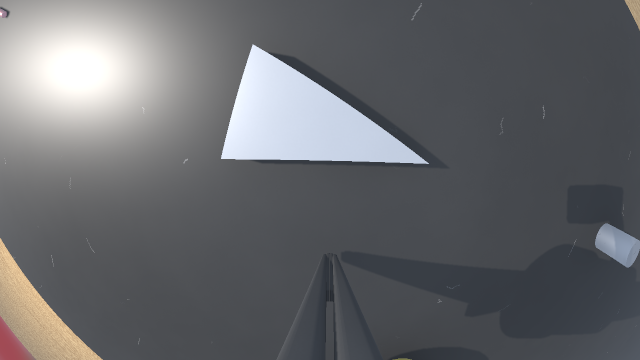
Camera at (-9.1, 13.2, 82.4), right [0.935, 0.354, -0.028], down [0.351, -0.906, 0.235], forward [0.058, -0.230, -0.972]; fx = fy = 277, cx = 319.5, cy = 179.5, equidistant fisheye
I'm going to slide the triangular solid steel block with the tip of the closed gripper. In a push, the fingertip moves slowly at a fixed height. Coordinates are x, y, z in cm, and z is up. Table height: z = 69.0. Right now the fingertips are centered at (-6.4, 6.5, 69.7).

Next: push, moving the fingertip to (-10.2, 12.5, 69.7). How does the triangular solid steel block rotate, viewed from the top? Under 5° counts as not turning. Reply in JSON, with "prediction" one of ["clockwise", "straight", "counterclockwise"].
{"prediction": "straight"}
